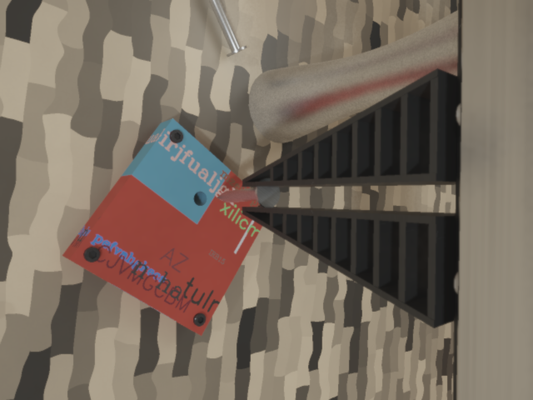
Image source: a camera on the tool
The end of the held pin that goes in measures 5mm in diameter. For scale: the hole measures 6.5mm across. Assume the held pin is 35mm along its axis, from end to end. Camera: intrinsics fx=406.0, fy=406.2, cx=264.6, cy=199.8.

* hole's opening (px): (200, 198)
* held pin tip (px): (217, 197)
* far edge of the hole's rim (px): (206, 198)
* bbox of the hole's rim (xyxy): [193, 191, 206, 206]
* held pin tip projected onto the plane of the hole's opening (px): (208, 197)
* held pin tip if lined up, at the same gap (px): (209, 198)
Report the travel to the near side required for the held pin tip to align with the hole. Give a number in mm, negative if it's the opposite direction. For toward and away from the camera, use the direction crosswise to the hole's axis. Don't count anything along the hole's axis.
4.2
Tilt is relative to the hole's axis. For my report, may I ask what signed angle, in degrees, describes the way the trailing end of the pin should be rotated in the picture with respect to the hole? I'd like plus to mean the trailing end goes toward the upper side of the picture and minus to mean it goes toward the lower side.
-2°
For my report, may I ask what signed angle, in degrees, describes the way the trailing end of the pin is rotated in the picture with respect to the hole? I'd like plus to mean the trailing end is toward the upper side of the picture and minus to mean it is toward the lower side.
+2°
